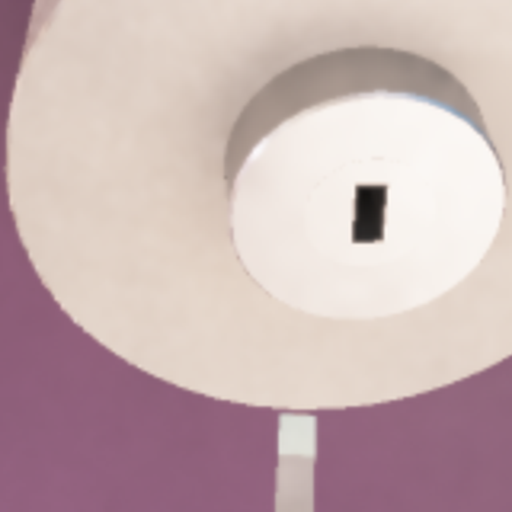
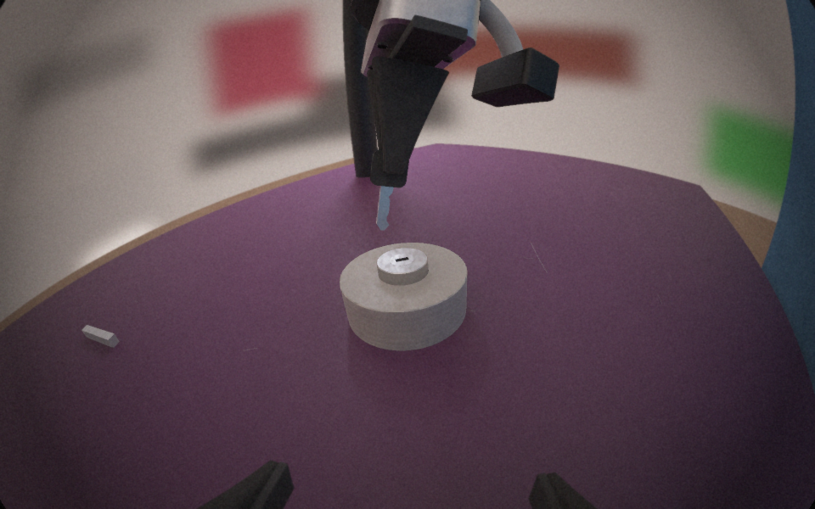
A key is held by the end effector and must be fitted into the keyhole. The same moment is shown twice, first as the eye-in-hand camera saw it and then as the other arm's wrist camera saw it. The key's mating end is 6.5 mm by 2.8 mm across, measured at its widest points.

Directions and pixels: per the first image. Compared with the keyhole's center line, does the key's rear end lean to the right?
No
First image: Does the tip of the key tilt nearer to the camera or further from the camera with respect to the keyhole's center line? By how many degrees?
Further, 16 degrees
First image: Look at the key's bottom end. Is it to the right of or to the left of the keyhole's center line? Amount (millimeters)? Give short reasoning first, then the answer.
Tip at (297, 425), keyhole at (369, 213)
Gap along the axis ≈ 14.9 mm
Pushed straight in, it lands at (279, 278)
Its miss has a component of 100.4 px to the left
Scale that way ≈ 10.54 px/mm
Offset = 100.4 / 10.54 = 9.5 mm
Answer: Left, 9.5 mm
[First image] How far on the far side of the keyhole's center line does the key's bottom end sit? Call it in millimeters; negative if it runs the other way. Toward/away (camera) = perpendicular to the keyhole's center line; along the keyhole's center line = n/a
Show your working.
The first image: tip at (297, 425), keyhole at (369, 213)
The second image: tip at (382, 229), keyhole at (401, 259)
Let g be the gap along the axis, d the offset away from the first image's camera, and s the offset to the right in the first image
s ≈ -9.5 mm
In the first image it looks 14.0 mm out along the axis: 0.7 g + 0.71 d + 0.05 s = 14.0
In the second image it looks 16.4 mm out along the axis: 0.88 g - 0.17 d - 0.45 s = 16.4
Solving: g = 14.9 mm, d = 5.7 mm
Answer: 5.7
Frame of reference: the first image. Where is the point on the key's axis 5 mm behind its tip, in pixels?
(295, 473)
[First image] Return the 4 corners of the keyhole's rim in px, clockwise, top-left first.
(355, 184), (388, 183), (383, 241), (351, 243)
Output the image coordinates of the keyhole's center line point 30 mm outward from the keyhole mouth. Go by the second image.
(396, 204)
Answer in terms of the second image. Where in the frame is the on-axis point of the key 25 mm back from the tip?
(387, 181)
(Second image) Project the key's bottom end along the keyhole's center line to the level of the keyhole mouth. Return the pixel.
(385, 255)
